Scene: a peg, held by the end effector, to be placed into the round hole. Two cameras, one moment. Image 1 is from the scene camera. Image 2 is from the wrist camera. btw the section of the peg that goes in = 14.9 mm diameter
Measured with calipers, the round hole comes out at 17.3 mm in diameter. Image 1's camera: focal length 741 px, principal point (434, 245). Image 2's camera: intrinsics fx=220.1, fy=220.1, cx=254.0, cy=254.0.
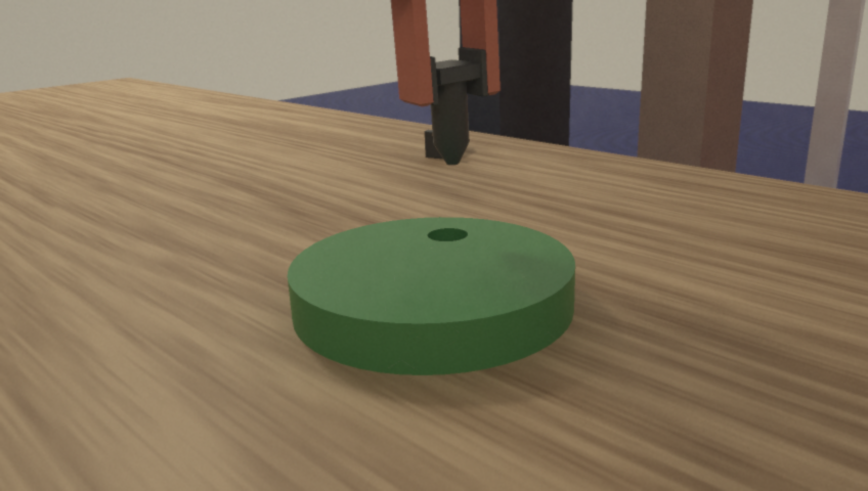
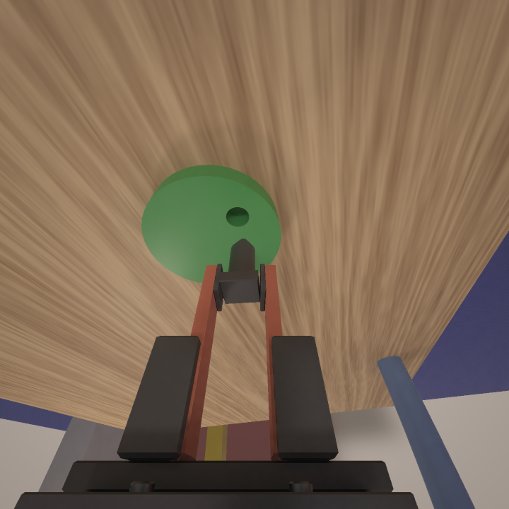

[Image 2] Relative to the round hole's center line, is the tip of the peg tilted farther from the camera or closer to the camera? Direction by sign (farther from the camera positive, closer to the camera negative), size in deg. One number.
0
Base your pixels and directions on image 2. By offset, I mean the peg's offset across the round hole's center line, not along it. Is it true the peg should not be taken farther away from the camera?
No
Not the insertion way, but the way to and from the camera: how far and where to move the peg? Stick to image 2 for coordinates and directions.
1.4 mm farther from the camera
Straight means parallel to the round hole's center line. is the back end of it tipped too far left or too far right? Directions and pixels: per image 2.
left
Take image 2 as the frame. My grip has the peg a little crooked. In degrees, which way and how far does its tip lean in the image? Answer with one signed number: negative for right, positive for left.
-2°
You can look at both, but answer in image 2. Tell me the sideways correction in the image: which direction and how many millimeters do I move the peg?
Left, 4.2 mm
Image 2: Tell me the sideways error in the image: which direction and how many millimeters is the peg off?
Right, 4.2 mm
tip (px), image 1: (452, 163)
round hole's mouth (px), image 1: (447, 234)
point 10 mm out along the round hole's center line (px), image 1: (446, 212)
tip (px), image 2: (243, 241)
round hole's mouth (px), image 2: (237, 217)
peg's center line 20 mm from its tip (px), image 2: (242, 263)
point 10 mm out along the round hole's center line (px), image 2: (237, 225)
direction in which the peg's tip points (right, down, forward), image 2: [0.00, -0.68, 0.73]
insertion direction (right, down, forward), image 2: [-0.04, -0.68, 0.73]
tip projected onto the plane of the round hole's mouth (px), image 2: (243, 215)
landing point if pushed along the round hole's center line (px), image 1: (454, 232)
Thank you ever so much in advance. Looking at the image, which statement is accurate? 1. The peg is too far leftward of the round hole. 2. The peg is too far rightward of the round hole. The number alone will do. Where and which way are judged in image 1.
2
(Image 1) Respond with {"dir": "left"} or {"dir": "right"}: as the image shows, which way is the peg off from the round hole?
{"dir": "right"}
